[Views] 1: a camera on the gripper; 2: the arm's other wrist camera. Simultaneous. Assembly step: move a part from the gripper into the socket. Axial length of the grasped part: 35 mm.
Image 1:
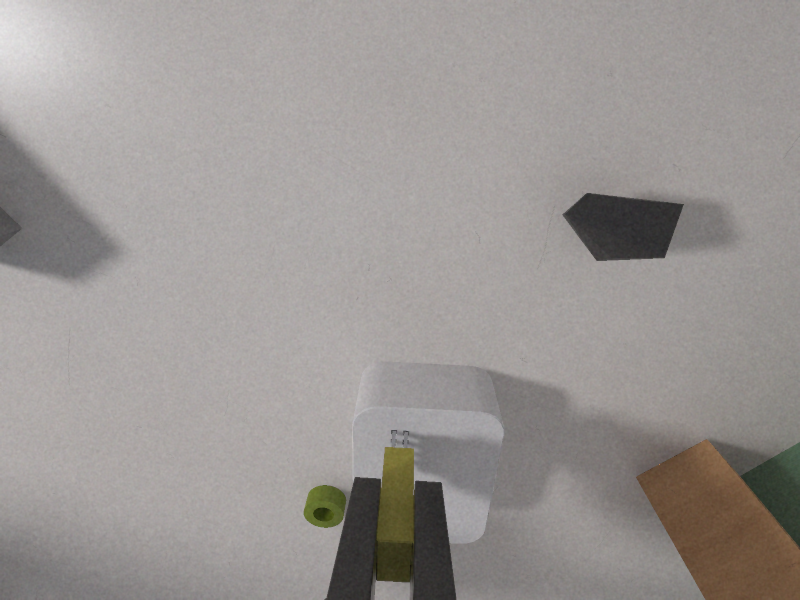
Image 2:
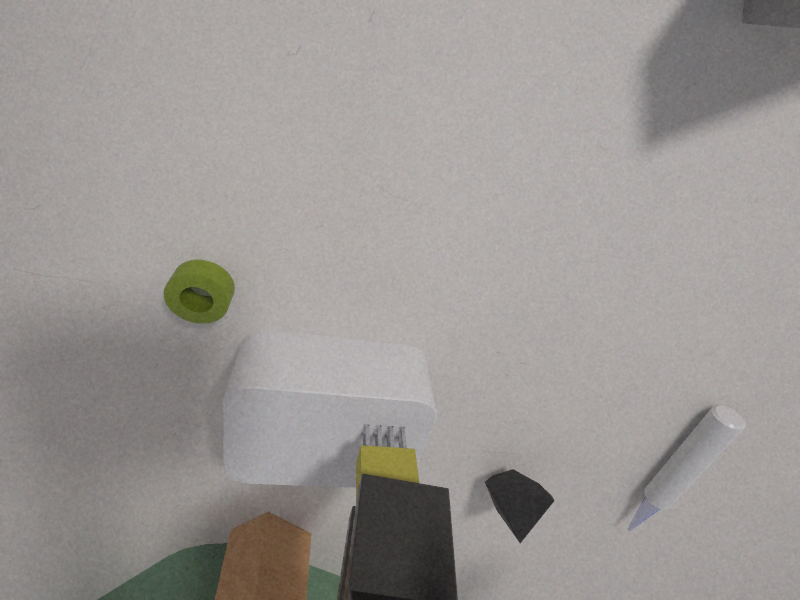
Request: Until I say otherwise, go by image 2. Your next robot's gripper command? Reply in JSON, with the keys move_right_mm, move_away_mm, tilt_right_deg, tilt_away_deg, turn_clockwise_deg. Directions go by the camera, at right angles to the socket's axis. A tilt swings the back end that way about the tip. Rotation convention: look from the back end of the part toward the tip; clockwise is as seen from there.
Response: {"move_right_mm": -0.2, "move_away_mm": -0.1, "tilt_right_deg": 0, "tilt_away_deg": 0, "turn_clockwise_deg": 0}
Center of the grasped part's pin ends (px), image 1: x=399, y=446
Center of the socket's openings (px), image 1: x=399, y=446
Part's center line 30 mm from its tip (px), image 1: x=394, y=542
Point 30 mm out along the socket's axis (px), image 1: x=394, y=542
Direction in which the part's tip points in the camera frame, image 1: [0.03, -0.45, 0.89]
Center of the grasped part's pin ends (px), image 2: x=383, y=432
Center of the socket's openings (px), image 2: x=383, y=431
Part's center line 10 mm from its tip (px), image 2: x=385, y=462
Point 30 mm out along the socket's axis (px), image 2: x=390, y=539
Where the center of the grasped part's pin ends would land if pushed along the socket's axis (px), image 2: x=383, y=431
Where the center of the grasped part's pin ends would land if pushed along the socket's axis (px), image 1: x=399, y=445

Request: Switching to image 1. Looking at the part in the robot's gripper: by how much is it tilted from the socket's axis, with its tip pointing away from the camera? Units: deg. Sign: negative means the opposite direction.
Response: -0.3

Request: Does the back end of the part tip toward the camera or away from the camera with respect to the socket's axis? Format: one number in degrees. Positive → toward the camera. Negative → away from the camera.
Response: -0.3
